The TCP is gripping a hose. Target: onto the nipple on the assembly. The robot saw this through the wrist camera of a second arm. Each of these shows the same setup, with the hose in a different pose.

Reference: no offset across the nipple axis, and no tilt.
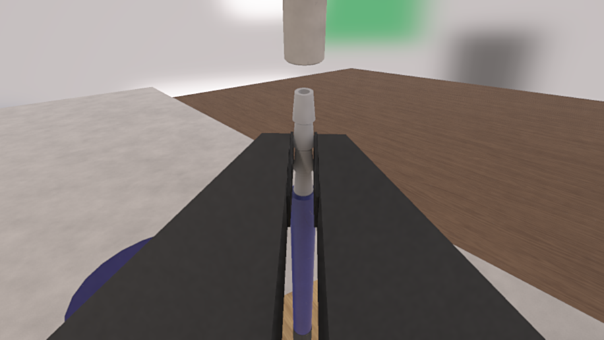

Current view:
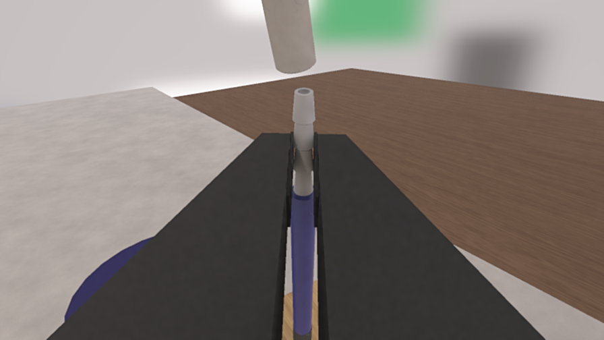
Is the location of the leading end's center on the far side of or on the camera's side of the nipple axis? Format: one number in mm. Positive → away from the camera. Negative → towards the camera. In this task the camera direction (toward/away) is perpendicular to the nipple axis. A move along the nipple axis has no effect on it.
-2.2

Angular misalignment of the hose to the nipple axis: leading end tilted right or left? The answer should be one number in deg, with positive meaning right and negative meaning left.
9

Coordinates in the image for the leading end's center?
(295, 64)

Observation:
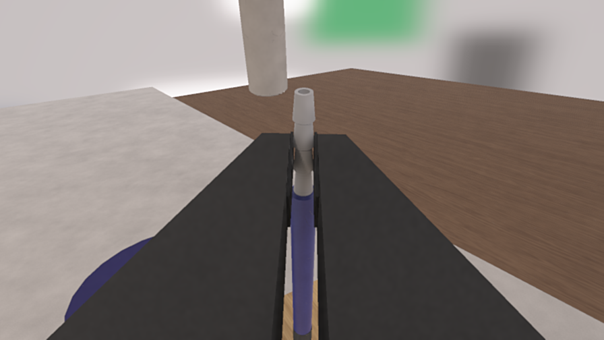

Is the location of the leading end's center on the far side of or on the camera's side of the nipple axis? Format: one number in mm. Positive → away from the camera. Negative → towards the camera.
-0.5

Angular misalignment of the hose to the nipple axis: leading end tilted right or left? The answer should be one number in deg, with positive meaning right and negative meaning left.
1

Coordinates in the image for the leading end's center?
(268, 88)

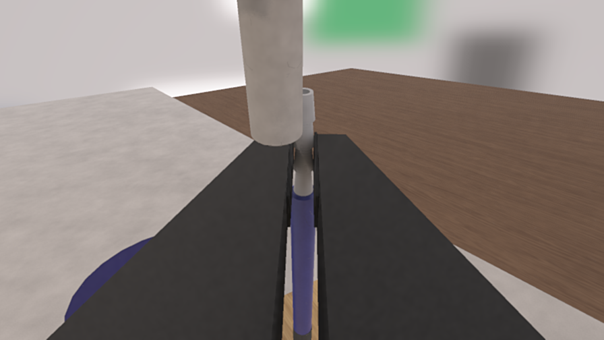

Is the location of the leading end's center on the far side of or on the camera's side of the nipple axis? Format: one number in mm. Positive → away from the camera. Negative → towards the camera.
-21.2

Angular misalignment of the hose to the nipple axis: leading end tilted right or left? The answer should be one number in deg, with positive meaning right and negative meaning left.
0

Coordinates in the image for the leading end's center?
(276, 133)

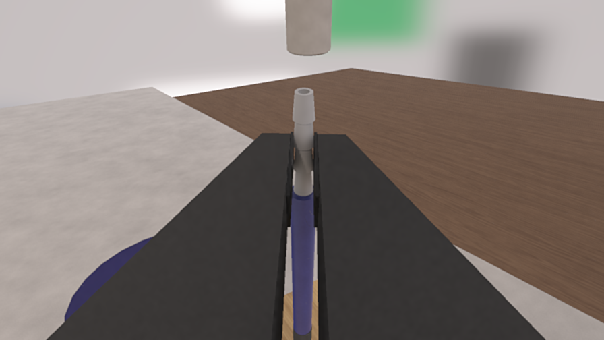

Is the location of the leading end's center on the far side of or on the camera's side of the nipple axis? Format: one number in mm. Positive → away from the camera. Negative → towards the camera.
-4.3

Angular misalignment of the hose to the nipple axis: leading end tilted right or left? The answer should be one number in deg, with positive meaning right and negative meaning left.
1

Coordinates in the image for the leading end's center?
(308, 50)

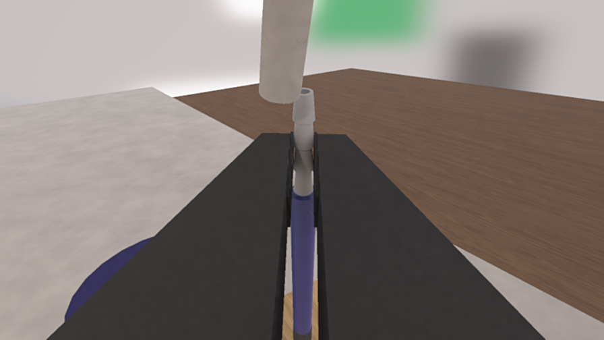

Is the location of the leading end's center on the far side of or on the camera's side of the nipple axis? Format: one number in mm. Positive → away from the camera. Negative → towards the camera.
-6.1

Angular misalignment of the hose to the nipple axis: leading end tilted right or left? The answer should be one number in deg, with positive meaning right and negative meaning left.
-7

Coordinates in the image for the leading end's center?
(279, 94)

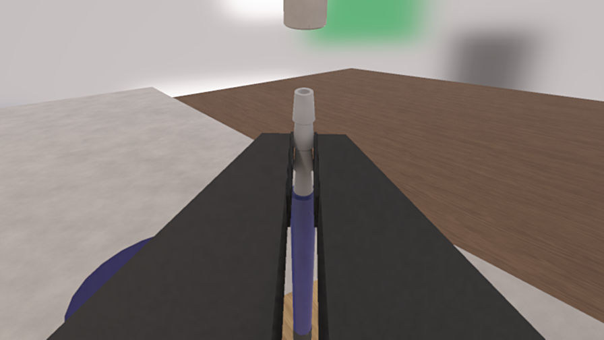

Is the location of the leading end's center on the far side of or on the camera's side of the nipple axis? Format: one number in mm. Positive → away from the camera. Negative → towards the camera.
0.1

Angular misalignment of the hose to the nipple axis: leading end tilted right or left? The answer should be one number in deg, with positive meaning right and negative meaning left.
0

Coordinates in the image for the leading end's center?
(304, 24)

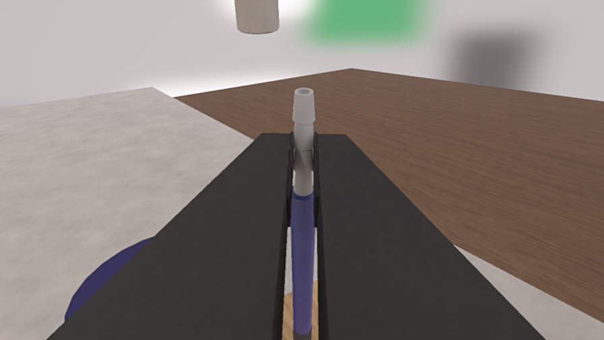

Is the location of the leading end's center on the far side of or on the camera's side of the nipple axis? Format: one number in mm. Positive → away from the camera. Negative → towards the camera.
1.2

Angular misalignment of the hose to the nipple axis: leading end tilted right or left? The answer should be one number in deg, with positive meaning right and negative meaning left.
0

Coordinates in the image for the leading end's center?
(258, 29)
